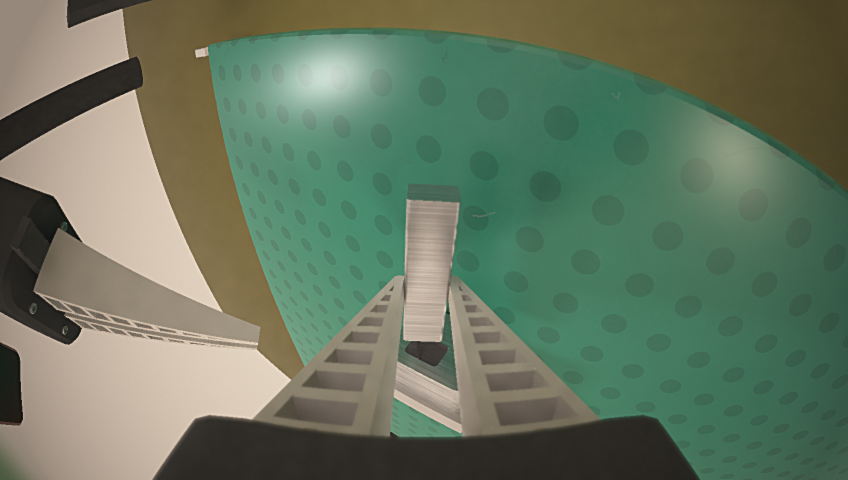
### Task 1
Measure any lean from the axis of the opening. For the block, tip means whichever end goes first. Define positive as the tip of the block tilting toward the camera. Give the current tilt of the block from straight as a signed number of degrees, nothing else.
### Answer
2.9

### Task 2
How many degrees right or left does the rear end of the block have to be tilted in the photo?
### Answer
3.3° left.

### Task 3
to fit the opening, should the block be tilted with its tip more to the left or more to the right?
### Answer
right

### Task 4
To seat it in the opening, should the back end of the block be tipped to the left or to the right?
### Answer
left

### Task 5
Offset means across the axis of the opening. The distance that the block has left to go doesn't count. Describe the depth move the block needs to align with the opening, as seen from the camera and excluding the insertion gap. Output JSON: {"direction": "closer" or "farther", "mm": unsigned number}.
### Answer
{"direction": "farther", "mm": 4}

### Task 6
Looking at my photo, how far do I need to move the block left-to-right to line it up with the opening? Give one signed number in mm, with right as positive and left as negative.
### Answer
+2 mm

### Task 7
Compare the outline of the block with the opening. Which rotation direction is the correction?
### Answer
Clockwise

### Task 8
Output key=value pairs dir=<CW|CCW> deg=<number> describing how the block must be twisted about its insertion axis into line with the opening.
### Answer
dir=CW deg=31.4

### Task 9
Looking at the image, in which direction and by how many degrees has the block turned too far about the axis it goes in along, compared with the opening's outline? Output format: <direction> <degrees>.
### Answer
counterclockwise 31.4
